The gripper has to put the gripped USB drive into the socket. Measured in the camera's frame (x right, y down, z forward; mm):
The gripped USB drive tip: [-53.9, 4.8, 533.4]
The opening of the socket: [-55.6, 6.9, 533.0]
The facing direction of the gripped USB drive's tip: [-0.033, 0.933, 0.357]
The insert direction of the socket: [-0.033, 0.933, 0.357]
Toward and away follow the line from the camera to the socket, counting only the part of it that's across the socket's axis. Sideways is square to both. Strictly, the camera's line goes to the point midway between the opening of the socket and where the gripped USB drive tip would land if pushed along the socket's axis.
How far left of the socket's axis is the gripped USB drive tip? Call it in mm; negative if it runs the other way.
-1.7

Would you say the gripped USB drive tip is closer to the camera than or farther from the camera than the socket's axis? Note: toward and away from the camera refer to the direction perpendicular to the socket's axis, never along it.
farther

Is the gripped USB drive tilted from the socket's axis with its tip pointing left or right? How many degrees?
0 degrees
